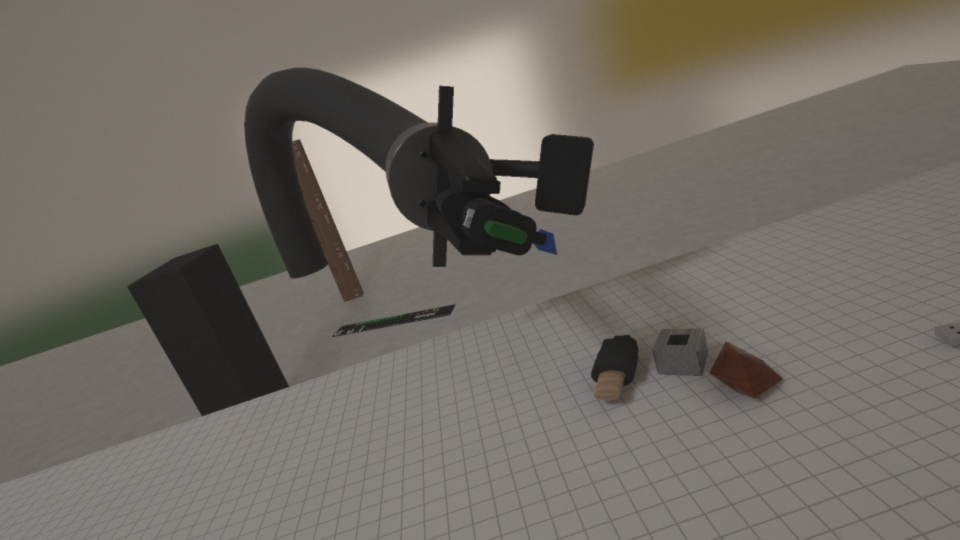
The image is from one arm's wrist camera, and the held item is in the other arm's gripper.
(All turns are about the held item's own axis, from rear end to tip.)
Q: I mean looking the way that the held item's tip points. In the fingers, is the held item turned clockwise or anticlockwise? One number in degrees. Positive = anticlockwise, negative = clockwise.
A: 15
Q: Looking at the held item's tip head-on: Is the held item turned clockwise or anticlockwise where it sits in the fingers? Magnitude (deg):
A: 15° clockwise
